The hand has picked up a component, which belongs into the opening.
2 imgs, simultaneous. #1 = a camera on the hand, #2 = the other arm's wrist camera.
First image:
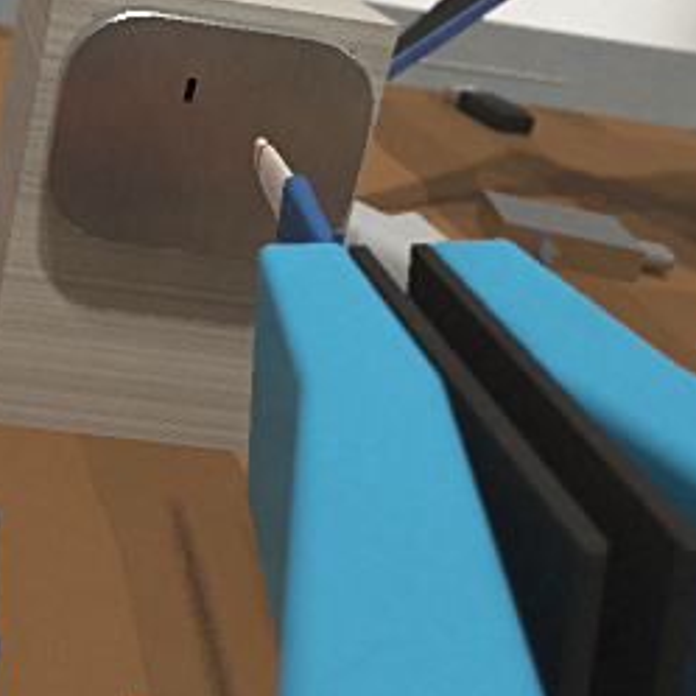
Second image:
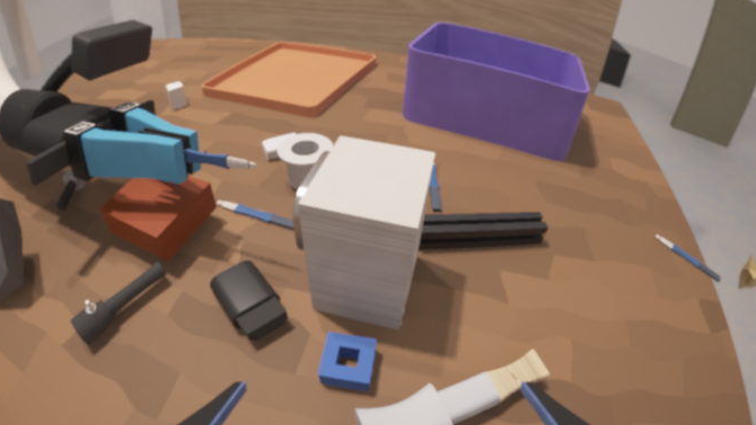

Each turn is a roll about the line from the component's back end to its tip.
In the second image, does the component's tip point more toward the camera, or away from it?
Toward
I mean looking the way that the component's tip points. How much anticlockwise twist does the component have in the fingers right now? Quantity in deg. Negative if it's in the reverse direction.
-3
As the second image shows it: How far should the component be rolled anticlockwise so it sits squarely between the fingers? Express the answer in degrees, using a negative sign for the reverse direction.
-3
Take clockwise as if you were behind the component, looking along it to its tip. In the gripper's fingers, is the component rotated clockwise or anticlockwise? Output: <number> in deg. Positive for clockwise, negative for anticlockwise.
+3
